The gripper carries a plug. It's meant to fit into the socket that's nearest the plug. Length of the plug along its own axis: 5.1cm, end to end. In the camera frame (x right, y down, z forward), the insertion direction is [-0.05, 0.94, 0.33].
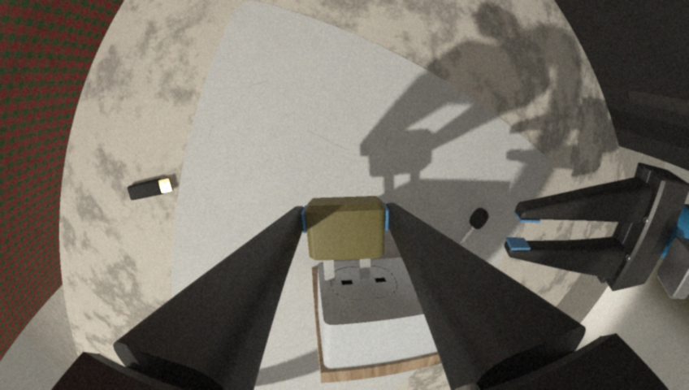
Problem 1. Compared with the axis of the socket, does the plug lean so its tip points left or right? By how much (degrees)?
Right, 5°

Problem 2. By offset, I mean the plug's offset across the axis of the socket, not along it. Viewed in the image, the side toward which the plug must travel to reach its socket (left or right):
Right

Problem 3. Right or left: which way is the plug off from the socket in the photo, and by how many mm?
Left, 10.6 mm

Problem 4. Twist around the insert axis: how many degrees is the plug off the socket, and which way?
8°, clockwise

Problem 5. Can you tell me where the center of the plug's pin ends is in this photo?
(347, 278)

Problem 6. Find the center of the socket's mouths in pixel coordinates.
(363, 281)

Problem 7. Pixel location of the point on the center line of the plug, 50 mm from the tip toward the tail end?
(344, 203)

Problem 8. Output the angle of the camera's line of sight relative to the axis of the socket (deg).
52°

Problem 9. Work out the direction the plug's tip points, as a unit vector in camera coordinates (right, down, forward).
[0.03, 0.96, 0.26]

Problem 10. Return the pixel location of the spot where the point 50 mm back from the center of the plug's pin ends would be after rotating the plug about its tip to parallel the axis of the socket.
(352, 205)

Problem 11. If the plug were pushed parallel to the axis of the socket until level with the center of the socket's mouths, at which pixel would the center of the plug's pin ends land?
(347, 281)
